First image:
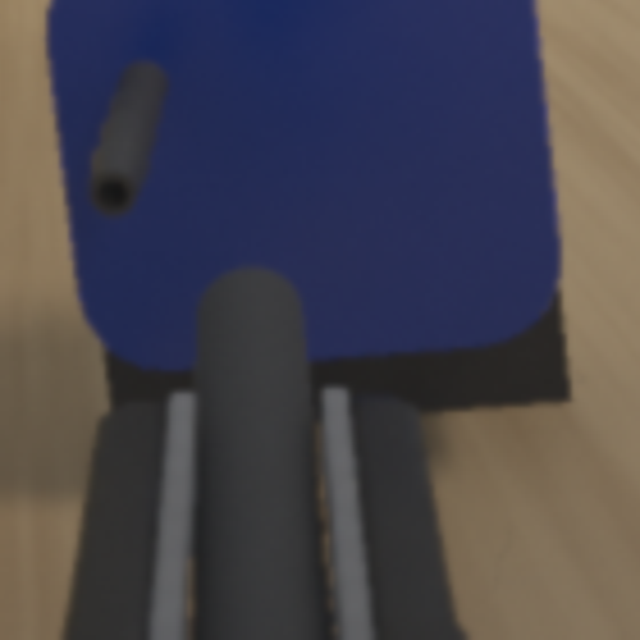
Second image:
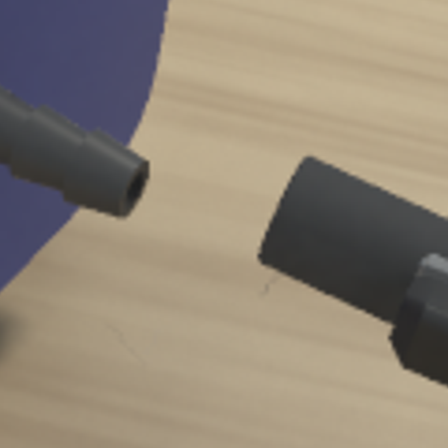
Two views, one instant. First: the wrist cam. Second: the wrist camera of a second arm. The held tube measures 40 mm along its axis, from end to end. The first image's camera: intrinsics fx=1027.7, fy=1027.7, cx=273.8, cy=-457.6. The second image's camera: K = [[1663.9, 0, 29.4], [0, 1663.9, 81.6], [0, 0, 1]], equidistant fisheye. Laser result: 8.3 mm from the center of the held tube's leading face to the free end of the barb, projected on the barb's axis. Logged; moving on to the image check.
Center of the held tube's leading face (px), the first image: [249, 313]
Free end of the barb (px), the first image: [112, 194]
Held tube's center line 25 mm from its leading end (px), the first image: [261, 598]
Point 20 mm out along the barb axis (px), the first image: [69, 347]
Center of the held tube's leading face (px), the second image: [282, 207]
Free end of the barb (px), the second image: [134, 189]
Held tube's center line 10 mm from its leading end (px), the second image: [383, 255]
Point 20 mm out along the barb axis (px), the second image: [356, 292]
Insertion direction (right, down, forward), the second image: [-0.85, -0.38, 0.37]
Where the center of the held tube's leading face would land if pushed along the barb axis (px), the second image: [199, 170]
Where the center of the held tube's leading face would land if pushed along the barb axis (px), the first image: [253, 251]
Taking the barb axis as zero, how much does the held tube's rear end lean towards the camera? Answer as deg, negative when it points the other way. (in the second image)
-7
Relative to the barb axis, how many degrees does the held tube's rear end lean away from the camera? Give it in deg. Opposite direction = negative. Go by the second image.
7
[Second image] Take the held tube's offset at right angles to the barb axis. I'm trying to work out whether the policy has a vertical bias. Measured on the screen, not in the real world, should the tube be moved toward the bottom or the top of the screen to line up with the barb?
Bottom
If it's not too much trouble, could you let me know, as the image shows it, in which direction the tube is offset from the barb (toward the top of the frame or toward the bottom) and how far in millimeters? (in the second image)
Toward the top of the frame, 4 mm
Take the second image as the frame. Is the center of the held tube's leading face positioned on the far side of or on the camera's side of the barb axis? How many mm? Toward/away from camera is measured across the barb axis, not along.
Far side, 16 mm
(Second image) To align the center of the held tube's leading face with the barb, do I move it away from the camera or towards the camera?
Towards
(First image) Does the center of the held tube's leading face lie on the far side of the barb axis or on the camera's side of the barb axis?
Far side
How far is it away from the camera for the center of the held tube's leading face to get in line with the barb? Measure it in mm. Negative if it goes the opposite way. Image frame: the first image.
-3
